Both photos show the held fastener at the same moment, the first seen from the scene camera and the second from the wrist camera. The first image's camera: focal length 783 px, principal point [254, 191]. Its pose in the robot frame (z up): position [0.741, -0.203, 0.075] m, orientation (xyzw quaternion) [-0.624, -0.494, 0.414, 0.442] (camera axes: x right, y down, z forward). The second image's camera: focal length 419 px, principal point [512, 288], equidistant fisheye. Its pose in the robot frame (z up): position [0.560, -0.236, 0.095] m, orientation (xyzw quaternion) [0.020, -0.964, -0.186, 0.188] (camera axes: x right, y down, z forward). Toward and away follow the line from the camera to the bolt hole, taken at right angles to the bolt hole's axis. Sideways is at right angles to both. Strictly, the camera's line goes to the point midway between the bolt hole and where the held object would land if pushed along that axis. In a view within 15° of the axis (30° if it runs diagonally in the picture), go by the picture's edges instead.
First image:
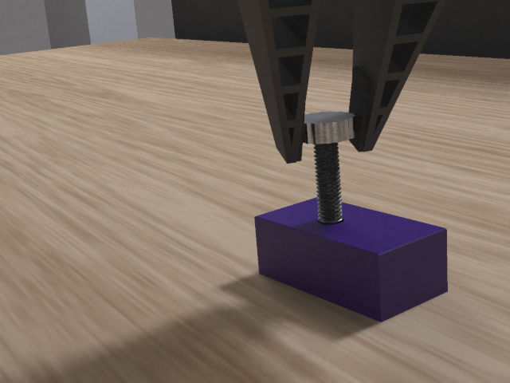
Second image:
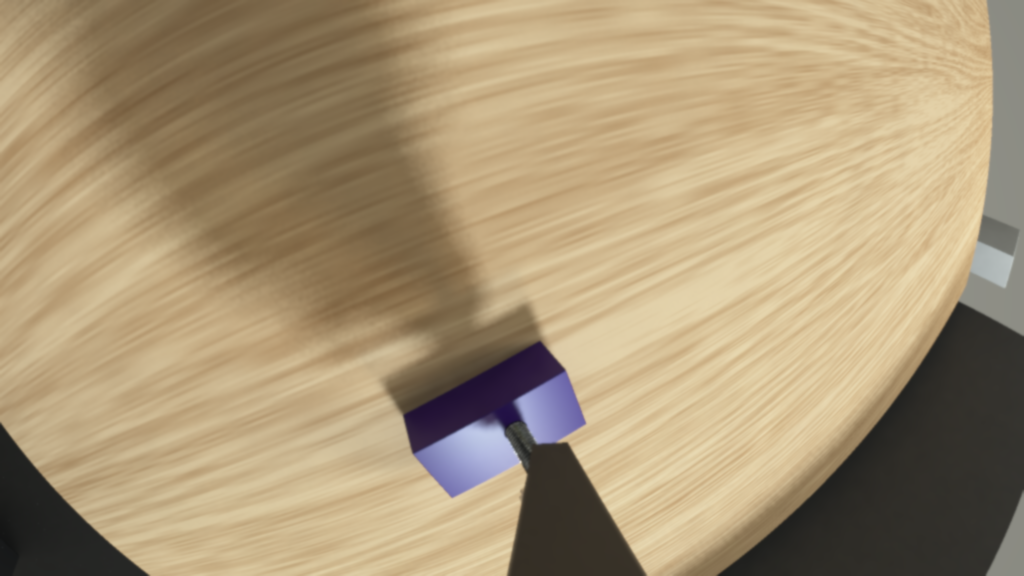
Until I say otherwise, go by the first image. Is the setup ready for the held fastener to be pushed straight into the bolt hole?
Yes. It's lined up and straight, so slide it straight in.
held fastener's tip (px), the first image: [330, 219]
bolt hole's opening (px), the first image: [330, 220]
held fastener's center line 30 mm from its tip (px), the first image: [324, 127]
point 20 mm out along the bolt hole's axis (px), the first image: [327, 159]
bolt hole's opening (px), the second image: [515, 430]
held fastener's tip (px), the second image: [515, 430]
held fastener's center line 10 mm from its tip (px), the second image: [527, 449]
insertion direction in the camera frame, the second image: [-0.36, -0.37, 0.86]
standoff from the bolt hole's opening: 0.2 mm
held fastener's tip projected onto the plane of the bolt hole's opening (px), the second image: [515, 430]
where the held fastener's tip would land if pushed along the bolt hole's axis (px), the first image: [330, 220]
